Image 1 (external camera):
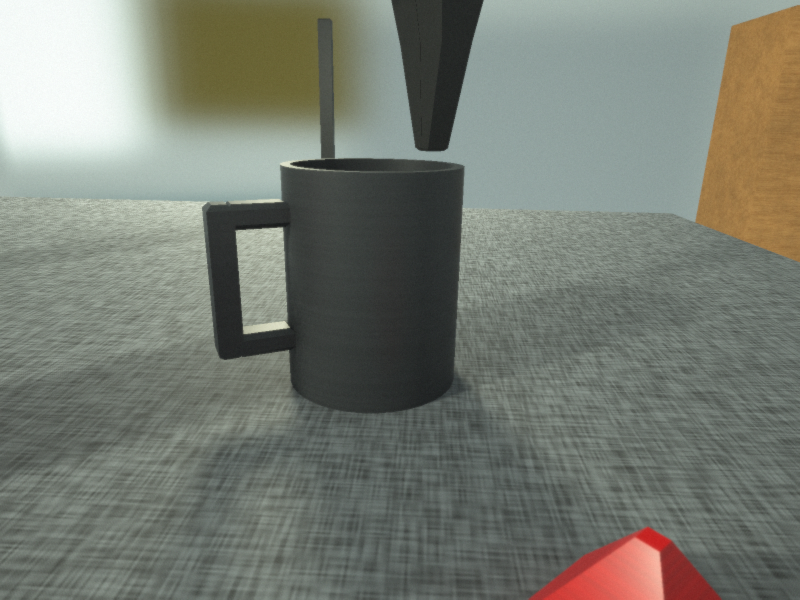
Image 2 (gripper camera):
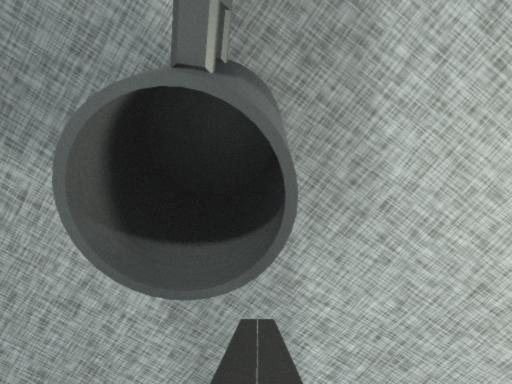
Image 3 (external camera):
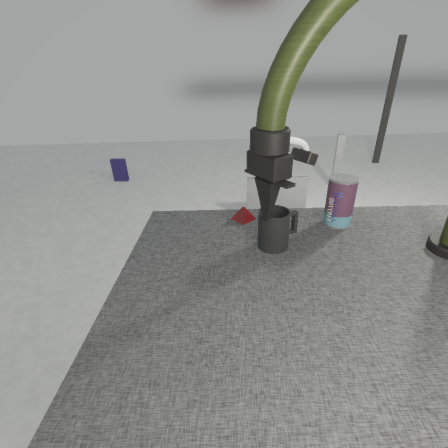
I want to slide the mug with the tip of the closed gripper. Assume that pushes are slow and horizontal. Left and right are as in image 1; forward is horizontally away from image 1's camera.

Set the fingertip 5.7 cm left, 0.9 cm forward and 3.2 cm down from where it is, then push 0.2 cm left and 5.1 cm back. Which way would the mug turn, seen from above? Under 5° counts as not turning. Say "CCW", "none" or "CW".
CCW
